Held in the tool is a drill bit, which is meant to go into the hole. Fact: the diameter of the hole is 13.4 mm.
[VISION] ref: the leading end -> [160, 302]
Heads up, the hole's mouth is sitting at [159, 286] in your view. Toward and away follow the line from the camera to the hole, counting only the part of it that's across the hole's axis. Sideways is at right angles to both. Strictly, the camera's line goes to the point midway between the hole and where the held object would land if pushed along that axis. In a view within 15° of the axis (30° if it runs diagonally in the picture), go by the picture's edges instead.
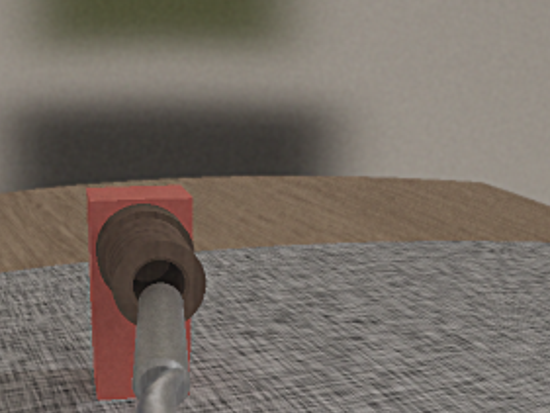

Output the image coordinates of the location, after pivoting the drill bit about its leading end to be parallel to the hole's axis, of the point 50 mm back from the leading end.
[199, 395]
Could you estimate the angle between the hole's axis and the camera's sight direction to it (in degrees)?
19.5°
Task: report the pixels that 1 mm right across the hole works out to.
4.0
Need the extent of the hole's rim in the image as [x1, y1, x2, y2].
[133, 261, 185, 311]
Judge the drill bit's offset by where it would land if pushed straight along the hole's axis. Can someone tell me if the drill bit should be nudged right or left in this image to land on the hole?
It should be nudged right.
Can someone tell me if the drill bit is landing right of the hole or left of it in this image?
It's landing left of it.
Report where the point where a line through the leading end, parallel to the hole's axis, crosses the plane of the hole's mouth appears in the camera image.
[154, 289]
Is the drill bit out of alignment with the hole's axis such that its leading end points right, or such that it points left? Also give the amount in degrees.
Right, 7.2°
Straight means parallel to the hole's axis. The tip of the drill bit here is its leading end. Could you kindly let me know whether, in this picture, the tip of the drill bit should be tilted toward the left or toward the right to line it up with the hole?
The tip should be tilted toward the left.
